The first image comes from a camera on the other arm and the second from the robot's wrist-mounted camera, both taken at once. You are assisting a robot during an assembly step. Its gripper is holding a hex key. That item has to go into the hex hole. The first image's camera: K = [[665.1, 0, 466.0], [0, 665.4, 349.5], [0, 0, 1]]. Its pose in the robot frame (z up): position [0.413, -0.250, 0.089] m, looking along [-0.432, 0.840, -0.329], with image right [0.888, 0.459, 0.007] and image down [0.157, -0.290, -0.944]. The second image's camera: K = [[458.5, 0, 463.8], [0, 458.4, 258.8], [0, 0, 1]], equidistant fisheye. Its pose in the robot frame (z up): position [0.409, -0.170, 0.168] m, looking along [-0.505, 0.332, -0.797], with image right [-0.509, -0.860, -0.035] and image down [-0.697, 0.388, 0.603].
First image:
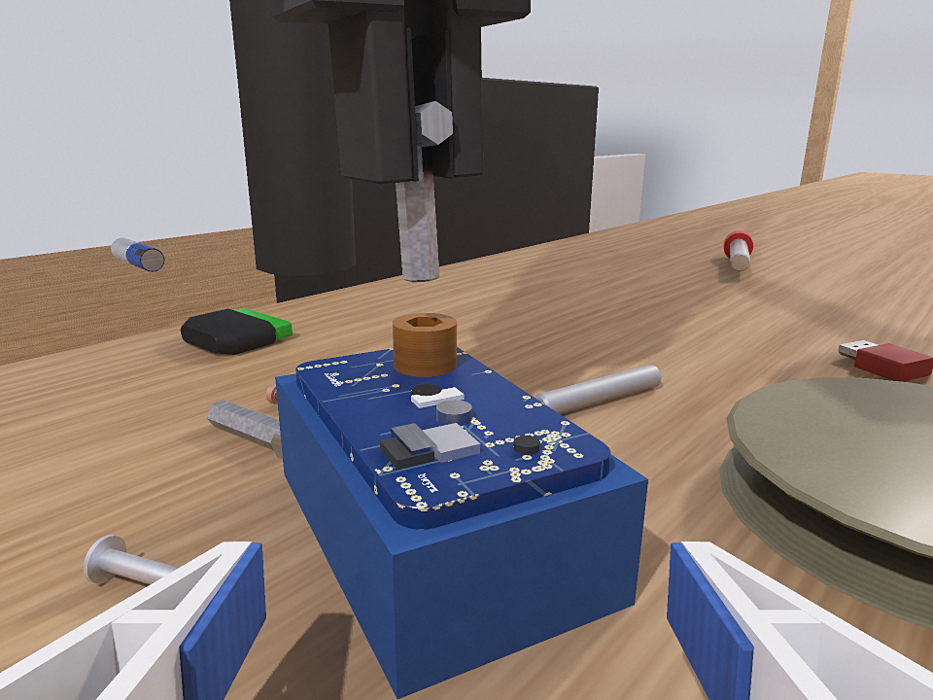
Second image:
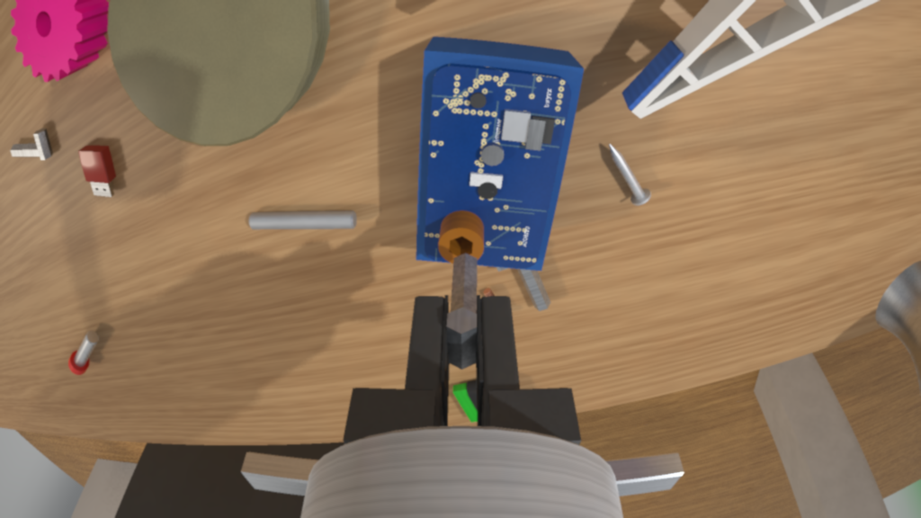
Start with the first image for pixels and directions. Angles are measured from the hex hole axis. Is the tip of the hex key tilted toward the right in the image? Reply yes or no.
yes

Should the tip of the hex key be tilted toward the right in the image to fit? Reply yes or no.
no

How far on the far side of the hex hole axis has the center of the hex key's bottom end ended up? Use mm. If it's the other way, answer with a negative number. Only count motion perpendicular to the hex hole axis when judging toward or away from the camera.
-3

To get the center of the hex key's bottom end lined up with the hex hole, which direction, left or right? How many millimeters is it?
right, 1 mm

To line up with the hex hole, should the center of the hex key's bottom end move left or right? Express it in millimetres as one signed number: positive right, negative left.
1

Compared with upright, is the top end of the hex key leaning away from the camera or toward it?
away

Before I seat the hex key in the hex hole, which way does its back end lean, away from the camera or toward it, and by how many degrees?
Away from the camera, by 5.0 degrees.

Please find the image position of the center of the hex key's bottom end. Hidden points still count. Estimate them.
(421, 279)

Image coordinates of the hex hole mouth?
(424, 321)

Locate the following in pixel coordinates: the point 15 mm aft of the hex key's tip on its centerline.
(416, 213)

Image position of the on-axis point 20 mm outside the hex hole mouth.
(423, 237)

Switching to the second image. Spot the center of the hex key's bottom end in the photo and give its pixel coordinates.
(465, 262)

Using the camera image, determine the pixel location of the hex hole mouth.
(461, 247)

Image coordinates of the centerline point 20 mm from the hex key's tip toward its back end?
(463, 310)

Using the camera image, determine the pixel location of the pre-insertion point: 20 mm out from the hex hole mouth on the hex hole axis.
(458, 285)

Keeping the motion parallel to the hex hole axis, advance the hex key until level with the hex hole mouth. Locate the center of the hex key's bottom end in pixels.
(466, 242)

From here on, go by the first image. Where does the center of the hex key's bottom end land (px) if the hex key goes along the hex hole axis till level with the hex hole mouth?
(422, 325)

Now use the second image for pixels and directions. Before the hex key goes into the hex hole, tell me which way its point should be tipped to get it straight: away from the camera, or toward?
Away

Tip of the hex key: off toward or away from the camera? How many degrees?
Toward, 5.8°
